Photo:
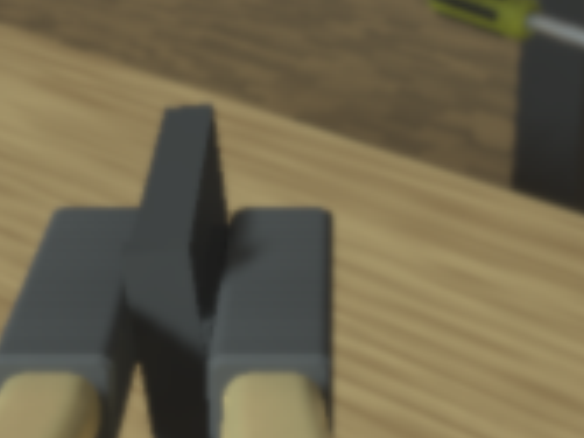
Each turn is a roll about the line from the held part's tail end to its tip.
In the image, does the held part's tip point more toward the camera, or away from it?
Away
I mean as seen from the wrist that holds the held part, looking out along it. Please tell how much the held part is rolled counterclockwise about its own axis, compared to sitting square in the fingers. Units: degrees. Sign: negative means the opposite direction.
5
